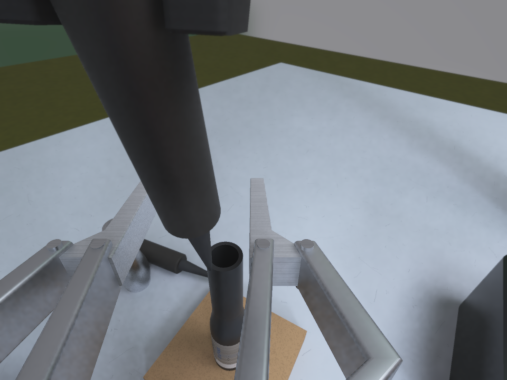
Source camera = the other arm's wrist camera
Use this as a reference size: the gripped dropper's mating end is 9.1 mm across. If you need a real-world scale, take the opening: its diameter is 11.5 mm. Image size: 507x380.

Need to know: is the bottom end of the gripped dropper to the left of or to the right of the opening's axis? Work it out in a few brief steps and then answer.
Tip at x=210, y=268, opening at x=224, y=255
Gap along the axis ≈ 0.4 mm
Pushed straight in, it lands at x=210, y=269
Its miss has a component of 15.3 px left
Scale that way ≈ 2.58 px/mm
Offset = 15.3 / 2.58 = 5.9 mm
Final answer: left
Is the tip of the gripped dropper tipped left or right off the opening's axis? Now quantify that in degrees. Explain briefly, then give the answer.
Tip at x=210, y=268
50 mm back along its center line: x=181, y=184
If it were straight, that would be at x=196, y=156
The difference has a component of 15.4 px left
At about 3.97 px/mm, that's 15.4 / 3.97 = 3.9 mm
Its top leans asin(3.9 / 50) = 4° that way, so its tip points right
Final answer: right, 4 deg
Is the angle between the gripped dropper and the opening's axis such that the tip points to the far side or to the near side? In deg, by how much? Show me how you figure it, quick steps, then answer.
If it were straight, the gripped dropper would be seen about 37° from end-on
It's seen about 25° from end-on
Its top leans 37 - 25 = 12° to the near side, so its tip points to the far side
Final answer: far side, 12 deg
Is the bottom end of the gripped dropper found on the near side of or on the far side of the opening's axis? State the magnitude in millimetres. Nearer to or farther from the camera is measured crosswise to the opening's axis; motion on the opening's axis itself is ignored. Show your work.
Tip at x=210, y=268, opening at x=224, y=255
Gap along the axis ≈ 0.4 mm
Pushed straight in, it lands at x=210, y=269
Its miss has a component of 11.6 px to the near side
Scale that way ≈ 2.08 px/mm
Offset = 11.6 / 2.08 = 5.6 mm
Final answer: near side, 5.6 mm
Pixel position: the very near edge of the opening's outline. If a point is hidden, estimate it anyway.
x=225, y=267
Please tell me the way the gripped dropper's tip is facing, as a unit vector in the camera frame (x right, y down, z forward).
[0.02, 0.63, 0.78]
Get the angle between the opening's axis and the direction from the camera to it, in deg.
39 deg
